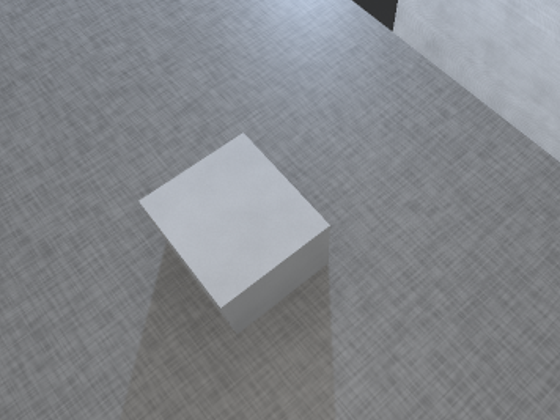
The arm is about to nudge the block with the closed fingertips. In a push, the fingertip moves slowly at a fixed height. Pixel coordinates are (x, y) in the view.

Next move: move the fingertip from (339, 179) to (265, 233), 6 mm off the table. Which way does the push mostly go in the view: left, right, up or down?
left

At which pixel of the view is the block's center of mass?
(240, 234)

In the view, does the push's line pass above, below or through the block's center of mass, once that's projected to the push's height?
Through it

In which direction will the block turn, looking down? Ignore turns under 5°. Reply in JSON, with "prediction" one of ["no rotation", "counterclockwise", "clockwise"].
{"prediction": "no rotation"}
